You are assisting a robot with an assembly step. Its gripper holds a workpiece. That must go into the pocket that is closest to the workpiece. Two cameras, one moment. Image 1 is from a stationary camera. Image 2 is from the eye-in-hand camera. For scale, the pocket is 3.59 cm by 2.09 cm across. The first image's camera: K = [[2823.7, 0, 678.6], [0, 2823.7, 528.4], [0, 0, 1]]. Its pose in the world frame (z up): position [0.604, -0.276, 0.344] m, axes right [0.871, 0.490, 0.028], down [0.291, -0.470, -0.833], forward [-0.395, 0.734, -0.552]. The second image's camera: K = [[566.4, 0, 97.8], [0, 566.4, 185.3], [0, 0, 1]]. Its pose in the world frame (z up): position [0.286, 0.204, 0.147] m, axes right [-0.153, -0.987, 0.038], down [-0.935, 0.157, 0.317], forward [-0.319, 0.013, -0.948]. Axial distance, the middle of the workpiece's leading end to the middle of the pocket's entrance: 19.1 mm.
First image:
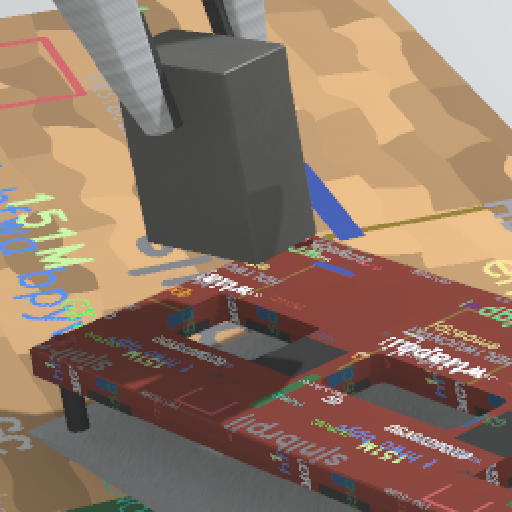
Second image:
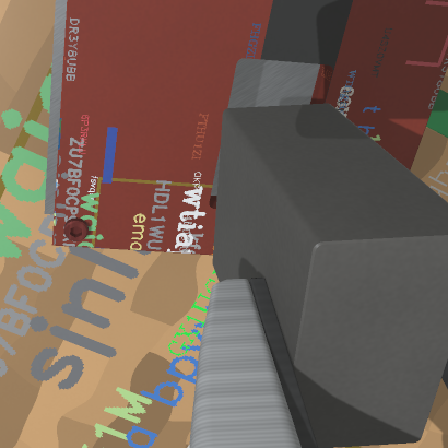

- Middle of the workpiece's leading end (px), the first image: (231, 237)
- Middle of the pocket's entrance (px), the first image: (235, 326)
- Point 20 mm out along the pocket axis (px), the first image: (222, 244)
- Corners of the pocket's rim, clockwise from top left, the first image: (150, 323), (222, 293), (322, 328), (250, 361)
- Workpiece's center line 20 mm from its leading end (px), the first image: (216, 154)
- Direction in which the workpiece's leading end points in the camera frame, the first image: [0.10, 0.88, 0.47]
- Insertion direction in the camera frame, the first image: [0.07, 0.88, 0.47]
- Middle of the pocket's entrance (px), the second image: (267, 141)
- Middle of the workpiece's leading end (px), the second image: (268, 190)
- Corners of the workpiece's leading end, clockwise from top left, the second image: (222, 108), (332, 102), (306, 261), (211, 266)
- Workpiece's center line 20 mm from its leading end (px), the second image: (304, 247)
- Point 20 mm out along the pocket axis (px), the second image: (298, 179)
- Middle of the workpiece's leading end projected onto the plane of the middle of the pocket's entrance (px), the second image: (243, 152)
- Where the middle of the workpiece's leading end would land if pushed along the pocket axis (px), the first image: (244, 315)
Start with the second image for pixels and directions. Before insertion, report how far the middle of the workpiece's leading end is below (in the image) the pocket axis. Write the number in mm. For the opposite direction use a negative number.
+2.7
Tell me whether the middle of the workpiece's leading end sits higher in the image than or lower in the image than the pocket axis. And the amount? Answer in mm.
Lower, 2.7 mm
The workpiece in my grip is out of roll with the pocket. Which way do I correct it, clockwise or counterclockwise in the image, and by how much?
Clockwise, by 7°.
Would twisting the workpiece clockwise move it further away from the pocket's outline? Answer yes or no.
No
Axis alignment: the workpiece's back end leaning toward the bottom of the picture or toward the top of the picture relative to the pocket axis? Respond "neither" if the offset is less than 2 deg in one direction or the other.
neither
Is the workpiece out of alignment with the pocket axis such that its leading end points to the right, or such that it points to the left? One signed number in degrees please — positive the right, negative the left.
-1
